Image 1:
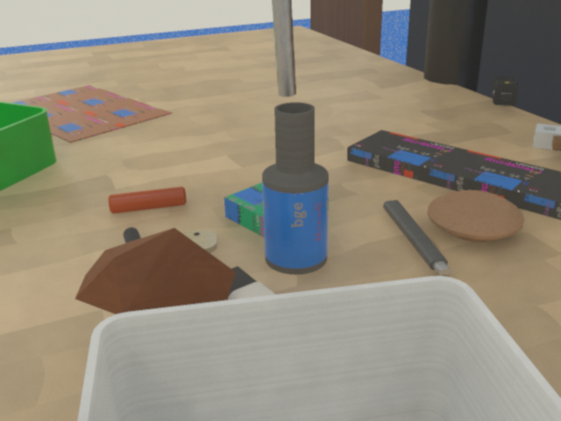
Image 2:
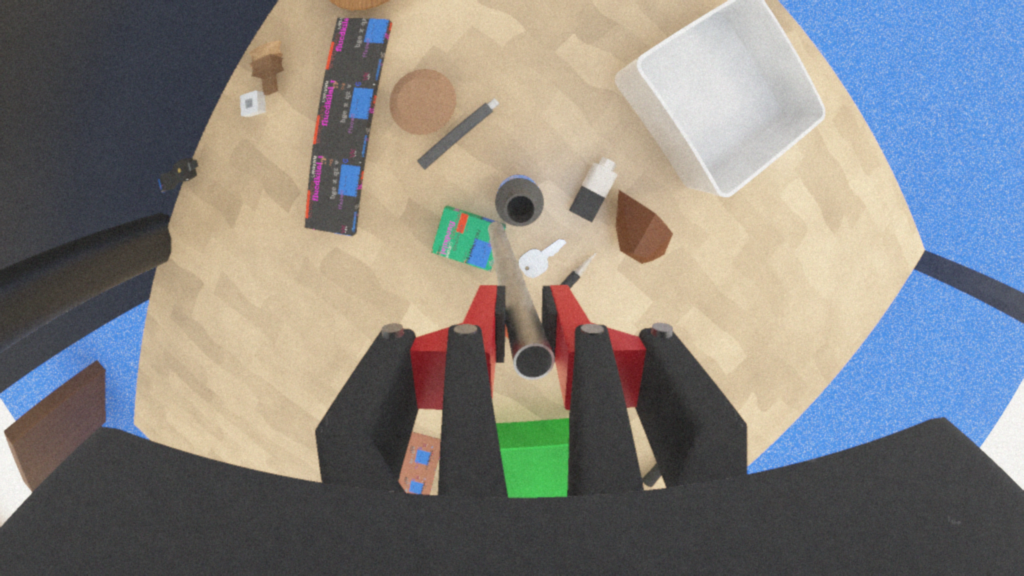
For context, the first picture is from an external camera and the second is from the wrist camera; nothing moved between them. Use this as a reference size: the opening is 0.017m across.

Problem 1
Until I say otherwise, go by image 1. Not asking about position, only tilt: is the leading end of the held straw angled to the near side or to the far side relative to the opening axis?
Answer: far side
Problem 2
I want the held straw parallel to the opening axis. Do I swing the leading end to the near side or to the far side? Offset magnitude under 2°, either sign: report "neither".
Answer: near side
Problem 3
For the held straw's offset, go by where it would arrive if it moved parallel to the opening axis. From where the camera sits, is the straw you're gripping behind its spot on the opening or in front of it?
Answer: Behind
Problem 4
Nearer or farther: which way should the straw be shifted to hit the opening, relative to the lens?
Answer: Nearer
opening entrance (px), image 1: [294, 108]
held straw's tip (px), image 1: [287, 93]
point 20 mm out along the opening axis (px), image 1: [294, 67]
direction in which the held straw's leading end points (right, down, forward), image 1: [0.06, 0.85, 0.52]
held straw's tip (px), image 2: [495, 229]
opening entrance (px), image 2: [520, 209]
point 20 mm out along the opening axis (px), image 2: [521, 214]
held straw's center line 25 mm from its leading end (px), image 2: [498, 237]
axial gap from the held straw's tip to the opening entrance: 1.9 mm
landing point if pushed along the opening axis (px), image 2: [496, 228]
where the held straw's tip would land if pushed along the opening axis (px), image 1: [287, 97]
